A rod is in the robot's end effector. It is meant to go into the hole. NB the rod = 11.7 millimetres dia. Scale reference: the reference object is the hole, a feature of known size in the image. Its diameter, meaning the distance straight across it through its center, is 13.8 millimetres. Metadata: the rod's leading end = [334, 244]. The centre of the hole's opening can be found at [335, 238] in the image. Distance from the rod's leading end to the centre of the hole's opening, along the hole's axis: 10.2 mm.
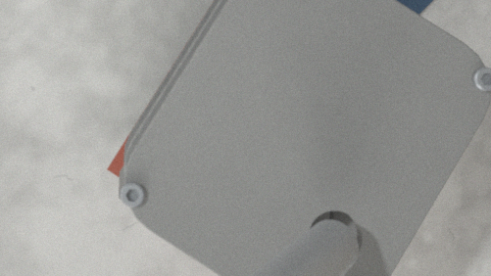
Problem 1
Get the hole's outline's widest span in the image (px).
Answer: 55 px
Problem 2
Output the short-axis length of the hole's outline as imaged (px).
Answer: 53 px
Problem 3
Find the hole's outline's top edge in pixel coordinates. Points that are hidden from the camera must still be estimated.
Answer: [334, 210]
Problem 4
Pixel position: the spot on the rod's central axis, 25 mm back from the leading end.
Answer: [302, 274]
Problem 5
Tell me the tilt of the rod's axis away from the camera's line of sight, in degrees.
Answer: 21°
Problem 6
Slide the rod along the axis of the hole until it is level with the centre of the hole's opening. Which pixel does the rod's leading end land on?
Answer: [320, 232]
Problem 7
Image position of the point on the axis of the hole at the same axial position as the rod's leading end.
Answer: [349, 250]
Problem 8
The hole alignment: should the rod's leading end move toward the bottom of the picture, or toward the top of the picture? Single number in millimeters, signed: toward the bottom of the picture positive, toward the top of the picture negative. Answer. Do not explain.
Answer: +2
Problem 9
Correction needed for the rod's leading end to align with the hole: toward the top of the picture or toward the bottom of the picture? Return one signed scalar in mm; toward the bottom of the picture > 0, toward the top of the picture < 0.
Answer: +2
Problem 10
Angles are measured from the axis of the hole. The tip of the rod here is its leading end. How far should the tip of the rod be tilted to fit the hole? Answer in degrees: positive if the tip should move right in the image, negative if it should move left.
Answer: -33°
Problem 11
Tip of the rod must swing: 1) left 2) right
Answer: 1
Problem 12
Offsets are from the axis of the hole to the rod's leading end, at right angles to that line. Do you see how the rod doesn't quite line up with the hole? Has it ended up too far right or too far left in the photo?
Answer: It's ended up too far left.
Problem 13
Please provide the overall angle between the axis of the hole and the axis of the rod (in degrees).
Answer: 33°
